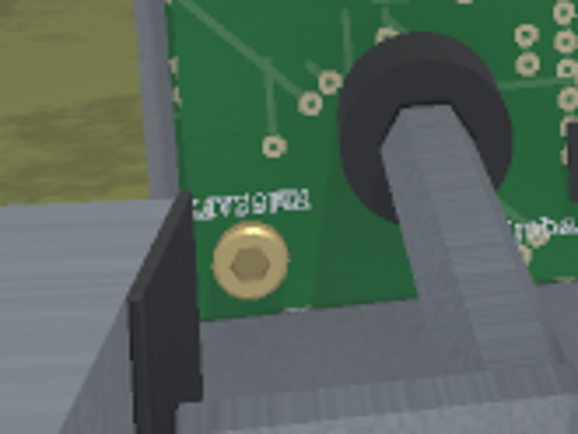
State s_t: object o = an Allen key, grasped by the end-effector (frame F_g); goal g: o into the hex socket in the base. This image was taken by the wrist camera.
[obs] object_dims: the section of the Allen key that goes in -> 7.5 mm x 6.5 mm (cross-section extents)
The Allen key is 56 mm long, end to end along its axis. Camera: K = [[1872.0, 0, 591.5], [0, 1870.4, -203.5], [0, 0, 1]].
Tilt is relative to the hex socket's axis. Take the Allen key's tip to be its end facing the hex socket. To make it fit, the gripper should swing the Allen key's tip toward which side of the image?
Right

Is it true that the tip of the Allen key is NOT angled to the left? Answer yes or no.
no

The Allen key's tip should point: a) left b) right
b

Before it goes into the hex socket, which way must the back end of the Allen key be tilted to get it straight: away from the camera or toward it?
The back end must be tilted 2° toward the camera.
